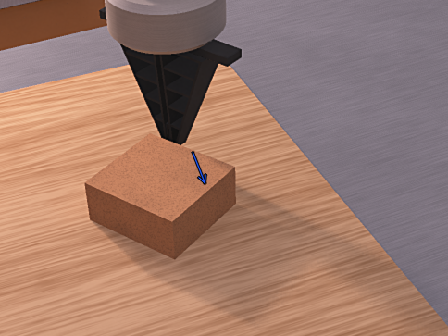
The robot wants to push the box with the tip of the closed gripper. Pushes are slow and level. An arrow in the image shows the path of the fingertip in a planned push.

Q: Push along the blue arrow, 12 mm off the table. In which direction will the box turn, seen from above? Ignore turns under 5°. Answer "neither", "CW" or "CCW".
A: CW

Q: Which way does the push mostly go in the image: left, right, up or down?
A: down
